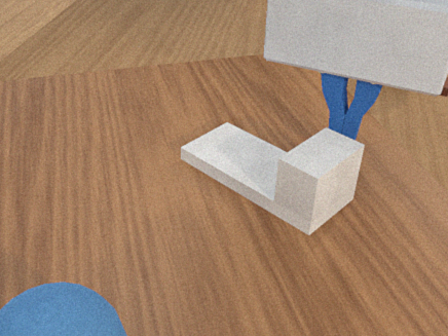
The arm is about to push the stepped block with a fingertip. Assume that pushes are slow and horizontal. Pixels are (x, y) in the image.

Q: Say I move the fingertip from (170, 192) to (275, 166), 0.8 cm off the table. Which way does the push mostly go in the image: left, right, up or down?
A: right

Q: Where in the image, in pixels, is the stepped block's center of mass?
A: (286, 172)

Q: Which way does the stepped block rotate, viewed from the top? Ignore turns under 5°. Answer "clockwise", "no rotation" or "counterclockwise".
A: clockwise
